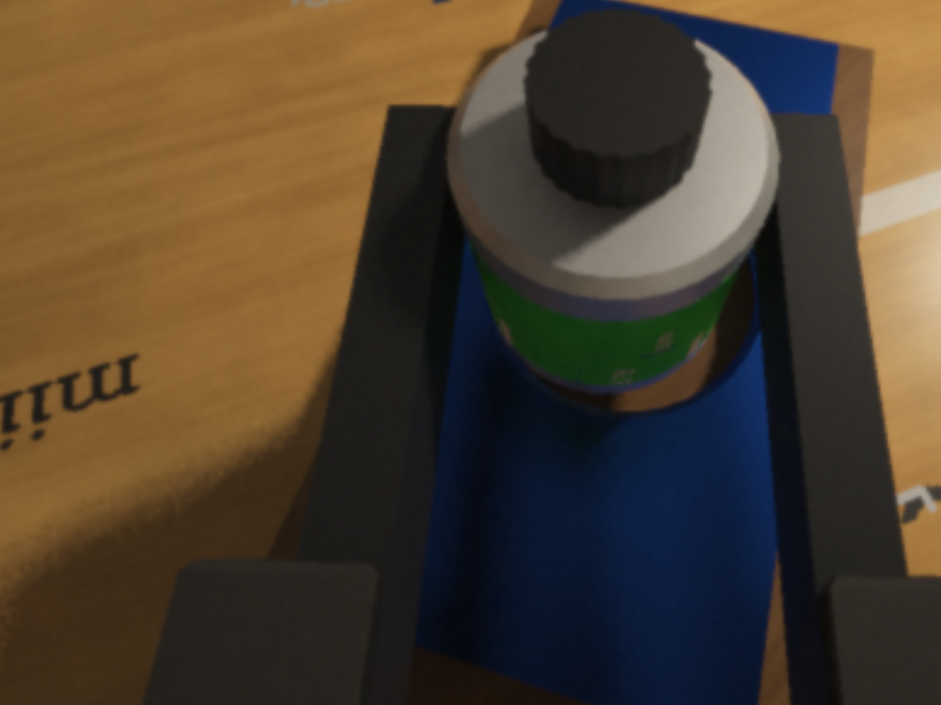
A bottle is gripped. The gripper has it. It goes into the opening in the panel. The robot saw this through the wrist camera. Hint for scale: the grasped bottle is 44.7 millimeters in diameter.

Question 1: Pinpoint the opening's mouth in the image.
(625, 276)

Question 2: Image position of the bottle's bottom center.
(604, 278)

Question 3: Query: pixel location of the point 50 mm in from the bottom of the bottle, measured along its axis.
(614, 132)

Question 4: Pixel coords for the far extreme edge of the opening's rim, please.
(630, 168)

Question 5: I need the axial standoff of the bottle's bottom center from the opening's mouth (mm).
8.1 mm

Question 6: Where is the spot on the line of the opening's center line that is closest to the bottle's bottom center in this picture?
(627, 258)

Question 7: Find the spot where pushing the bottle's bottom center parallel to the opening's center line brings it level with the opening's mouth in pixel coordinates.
(604, 296)

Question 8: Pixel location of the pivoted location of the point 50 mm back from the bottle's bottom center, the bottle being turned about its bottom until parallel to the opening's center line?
(608, 117)

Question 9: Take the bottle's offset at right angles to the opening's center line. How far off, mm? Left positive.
4.2 mm

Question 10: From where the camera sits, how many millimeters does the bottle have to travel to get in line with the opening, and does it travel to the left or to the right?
4.2 mm, to the right

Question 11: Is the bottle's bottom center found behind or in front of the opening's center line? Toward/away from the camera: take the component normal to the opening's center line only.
In front

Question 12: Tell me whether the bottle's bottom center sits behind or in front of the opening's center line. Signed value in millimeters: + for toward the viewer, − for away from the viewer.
4.7

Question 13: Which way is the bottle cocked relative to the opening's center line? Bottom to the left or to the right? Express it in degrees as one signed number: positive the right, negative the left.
-1

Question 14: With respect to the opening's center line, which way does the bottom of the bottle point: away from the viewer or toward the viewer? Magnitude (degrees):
Away, 3°

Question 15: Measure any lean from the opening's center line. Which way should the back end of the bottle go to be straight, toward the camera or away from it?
Away from the camera, by 3°.

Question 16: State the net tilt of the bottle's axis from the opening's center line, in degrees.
3°
